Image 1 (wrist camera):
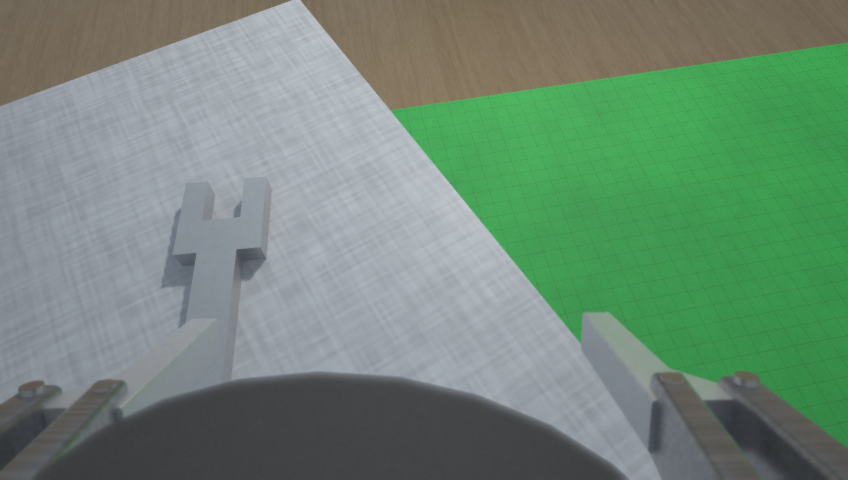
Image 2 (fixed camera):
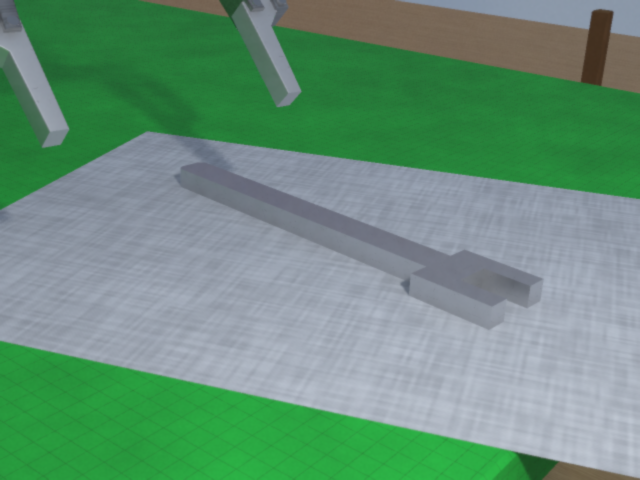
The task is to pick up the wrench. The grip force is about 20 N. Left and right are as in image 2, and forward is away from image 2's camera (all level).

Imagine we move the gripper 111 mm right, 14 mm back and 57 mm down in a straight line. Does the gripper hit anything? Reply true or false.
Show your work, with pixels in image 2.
Path of the gripper's tip: (183, 116) to (440, 267)
Height above the table: 75 mm to 18 mm
Nothing is in the way.
Answer: false
